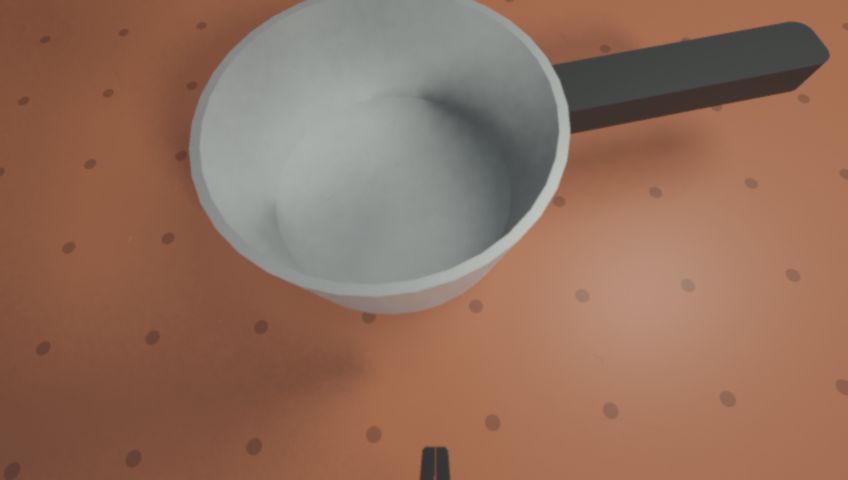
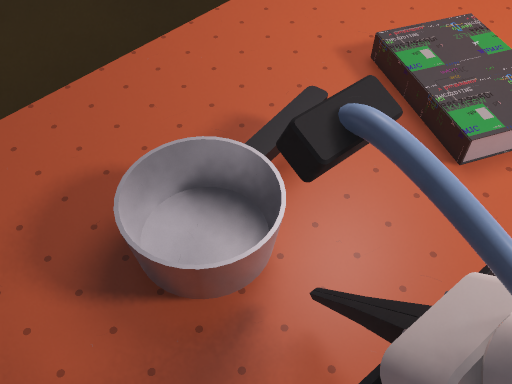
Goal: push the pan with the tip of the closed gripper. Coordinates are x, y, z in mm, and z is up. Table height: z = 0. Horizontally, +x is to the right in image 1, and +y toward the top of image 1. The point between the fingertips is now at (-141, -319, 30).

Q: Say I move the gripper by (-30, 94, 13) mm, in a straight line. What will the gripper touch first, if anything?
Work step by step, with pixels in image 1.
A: Path of the gripper's tip: (435, 450) to (348, 160)
Height above the table: 30 mm to 44 mm
After 44 mm, a finger hits the pan at (384, 303).
Answer: The pan

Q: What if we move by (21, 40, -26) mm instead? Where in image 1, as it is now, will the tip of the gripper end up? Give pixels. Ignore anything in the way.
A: (487, 333)

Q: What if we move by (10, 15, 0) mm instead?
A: (468, 395)
